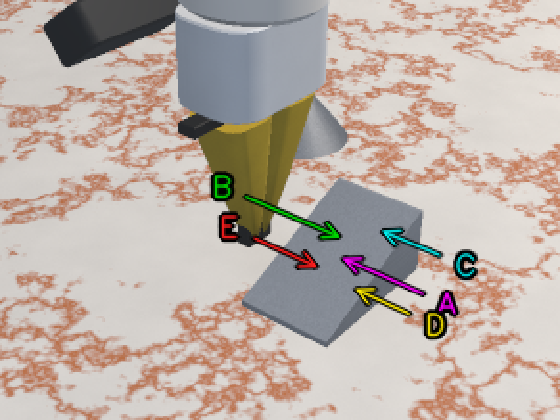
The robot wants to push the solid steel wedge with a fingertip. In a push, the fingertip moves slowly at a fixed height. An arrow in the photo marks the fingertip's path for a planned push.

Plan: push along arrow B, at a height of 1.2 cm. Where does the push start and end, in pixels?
From (245, 196) to (338, 236)

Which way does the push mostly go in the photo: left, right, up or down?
right

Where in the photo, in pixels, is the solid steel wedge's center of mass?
(345, 256)

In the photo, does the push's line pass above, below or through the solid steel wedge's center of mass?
Above it

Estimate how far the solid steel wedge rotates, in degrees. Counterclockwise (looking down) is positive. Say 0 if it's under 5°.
-10
